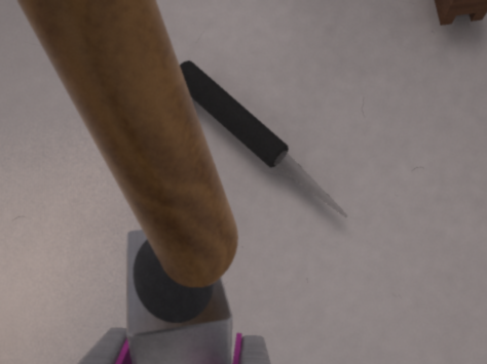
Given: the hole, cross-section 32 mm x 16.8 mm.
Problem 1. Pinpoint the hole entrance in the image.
(173, 269)

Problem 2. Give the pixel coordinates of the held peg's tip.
(198, 239)

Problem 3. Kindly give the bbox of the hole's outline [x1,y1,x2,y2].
[133, 229, 214, 322]

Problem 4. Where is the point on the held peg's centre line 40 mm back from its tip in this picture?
(102, 23)

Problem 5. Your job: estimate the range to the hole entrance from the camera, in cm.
9.2 cm

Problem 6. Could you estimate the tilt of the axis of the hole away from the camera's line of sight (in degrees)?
51°

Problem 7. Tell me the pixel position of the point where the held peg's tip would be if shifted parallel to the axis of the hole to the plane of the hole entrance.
(200, 275)

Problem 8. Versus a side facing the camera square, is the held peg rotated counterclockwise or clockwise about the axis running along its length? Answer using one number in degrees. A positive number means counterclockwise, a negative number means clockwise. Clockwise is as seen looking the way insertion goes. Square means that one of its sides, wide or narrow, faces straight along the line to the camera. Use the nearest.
-7

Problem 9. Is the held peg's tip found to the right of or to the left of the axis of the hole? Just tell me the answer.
right

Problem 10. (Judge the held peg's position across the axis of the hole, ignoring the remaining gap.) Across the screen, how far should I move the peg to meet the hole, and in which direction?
5.4 mm to the left

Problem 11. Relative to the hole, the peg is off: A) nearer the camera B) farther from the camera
A

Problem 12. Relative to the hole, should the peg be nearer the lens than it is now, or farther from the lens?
Farther

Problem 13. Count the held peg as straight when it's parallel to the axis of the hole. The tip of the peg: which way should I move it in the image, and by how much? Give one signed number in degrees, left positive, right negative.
18°

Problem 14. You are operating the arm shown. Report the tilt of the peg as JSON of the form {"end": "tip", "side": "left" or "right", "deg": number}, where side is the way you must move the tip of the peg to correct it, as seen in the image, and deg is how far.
{"end": "tip", "side": "left", "deg": 18}

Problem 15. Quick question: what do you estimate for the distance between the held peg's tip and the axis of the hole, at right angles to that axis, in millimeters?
6.0 mm
